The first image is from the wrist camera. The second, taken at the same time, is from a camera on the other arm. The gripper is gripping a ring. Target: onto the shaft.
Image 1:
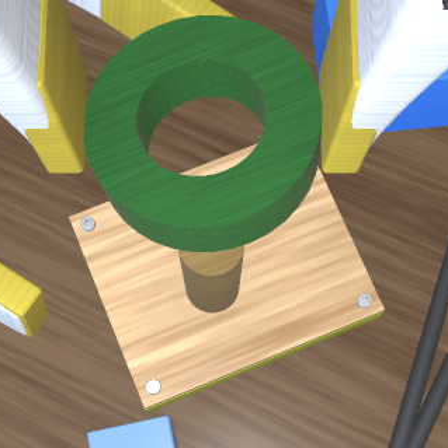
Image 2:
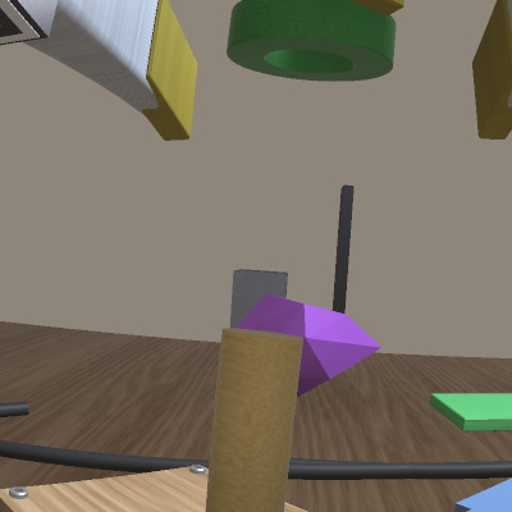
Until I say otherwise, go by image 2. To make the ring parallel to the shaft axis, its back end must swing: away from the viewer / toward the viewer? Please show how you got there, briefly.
If it were straight, the ring would be seen about 113° from end-on
It's seen about 105° from end-on
Its back end leans 113 - 105 = 8° toward the viewer, so its leading end points away from the viewer
Final answer: Away
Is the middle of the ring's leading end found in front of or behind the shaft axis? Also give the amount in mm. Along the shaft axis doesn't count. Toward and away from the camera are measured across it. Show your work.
Image 2: leading end at (309, 62), shaft at (262, 333)
Image 1: leading end at (208, 149), shaft at (211, 242)
Let g be the gap along the axis, d the offset away from image 2's camera, and s the offset to the right in image 2
s ≈ 2.4 mm
In image 2 it looks 66.6 mm out along the axis: 1.0 g + 0.08 d = 66.6
In image 1 it looks 0.0 mm across the axis (right is positive): 0.9 d - 0.44 s = 0.0
Solving: g = 66.5 mm, d = 1.2 mm
Final answer: 1.2 mm behind
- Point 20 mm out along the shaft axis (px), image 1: (210, 219)
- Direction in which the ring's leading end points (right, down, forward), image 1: [0.10, 0.27, 0.96]
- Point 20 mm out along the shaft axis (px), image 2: (273, 247)
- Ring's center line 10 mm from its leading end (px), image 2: (313, 24)
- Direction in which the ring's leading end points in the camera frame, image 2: [-0.08, 0.99, 0.09]
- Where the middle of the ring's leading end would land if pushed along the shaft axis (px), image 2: (273, 334)
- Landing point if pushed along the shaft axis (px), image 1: (211, 252)
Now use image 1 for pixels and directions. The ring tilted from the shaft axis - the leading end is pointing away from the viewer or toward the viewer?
Toward
